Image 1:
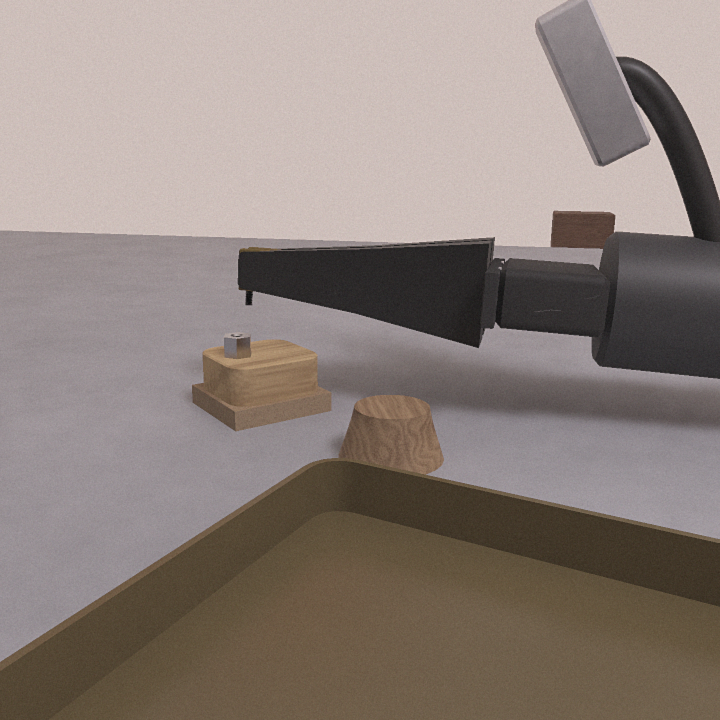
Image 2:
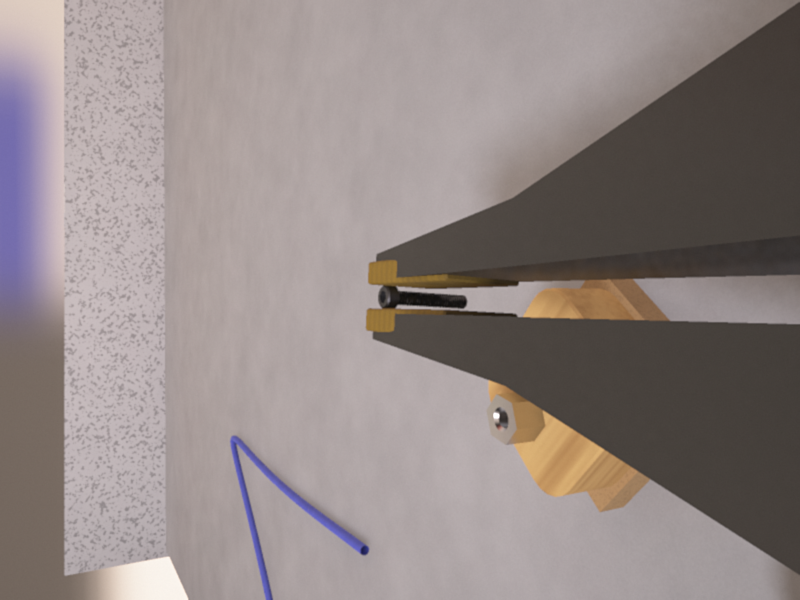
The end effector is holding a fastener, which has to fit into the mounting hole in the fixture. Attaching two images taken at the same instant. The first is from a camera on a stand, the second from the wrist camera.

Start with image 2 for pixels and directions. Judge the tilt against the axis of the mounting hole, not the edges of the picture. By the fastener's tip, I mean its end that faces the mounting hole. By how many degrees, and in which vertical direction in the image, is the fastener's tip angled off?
3° down
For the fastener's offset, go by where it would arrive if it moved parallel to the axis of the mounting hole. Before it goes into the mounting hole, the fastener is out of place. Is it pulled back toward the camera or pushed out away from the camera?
Pushed out
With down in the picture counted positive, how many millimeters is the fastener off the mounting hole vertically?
-33.3 mm
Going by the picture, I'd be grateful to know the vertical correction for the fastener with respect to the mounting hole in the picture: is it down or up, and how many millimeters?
Down, 33.3 mm
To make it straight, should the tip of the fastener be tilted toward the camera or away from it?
The tip should be tilted 3° toward the camera.
